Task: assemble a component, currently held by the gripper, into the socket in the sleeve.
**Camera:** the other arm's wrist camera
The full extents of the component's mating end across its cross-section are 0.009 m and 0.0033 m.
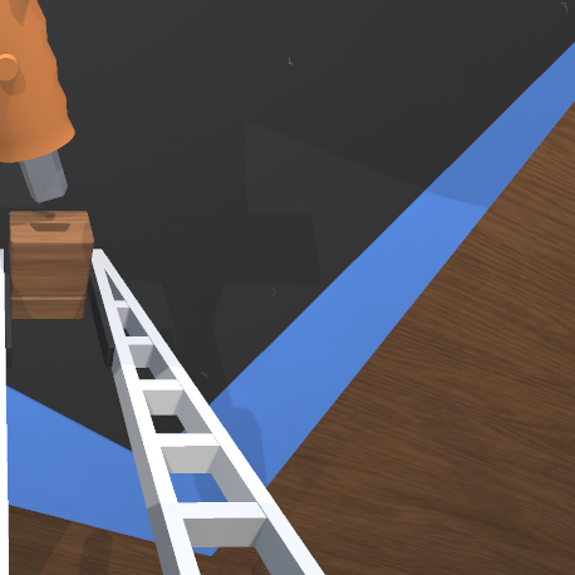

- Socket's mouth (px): (50, 226)
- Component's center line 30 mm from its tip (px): (13, 81)
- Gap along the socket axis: 7.7 mm
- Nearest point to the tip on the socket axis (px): (52, 199)
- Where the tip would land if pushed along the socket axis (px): (48, 222)
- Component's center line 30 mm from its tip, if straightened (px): (59, 68)

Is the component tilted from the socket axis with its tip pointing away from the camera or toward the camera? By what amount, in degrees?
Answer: Away, 8°

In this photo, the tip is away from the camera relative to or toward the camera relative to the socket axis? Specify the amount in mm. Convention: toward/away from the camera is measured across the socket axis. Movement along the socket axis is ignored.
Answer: Away, 1.6 mm

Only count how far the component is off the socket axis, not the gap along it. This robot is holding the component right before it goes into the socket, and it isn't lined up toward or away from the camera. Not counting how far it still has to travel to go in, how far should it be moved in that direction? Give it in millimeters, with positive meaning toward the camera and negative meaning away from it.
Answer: +1.6 mm

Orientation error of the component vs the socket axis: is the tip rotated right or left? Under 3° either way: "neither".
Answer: Right

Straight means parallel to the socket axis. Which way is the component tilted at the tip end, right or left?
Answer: Right

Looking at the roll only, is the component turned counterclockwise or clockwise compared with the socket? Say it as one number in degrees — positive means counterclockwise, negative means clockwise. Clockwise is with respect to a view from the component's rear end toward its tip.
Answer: 1
